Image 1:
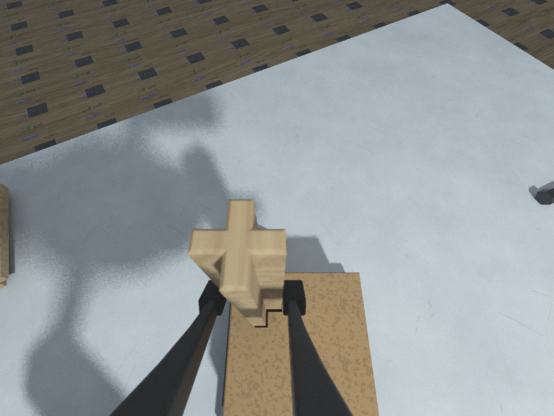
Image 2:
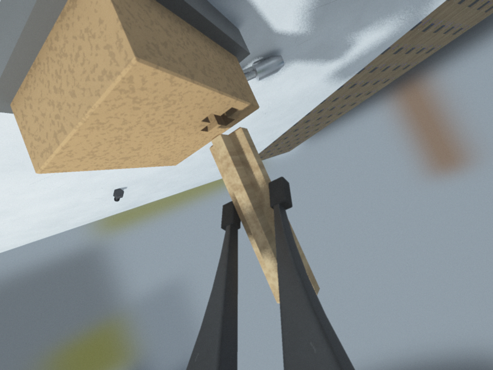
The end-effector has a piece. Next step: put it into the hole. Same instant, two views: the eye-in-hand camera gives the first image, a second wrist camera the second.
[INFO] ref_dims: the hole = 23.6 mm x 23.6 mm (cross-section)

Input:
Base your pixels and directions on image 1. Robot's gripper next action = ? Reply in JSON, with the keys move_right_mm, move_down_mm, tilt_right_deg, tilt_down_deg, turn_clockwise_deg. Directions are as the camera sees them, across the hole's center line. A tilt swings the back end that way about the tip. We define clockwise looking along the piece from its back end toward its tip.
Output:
{"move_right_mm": 0.3, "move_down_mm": -0.2, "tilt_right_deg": 0, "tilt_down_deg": 0, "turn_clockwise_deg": 0}
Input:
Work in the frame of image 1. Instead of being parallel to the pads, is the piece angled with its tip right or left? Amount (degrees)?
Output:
left, 0.2 degrees
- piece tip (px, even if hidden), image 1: (260, 302)
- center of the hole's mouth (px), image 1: (261, 305)
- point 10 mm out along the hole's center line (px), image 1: (260, 302)
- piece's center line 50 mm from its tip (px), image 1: (252, 281)
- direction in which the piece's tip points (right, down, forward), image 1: [0.00, 0.46, 0.89]
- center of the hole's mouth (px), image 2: (219, 120)
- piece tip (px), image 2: (227, 137)
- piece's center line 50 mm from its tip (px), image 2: (264, 221)
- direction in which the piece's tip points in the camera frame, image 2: [-0.41, -0.91, 0.08]
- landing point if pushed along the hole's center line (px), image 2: (219, 119)
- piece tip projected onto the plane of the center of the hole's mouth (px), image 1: (261, 305)
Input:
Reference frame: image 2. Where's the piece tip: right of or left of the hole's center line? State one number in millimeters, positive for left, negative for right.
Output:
-0.2
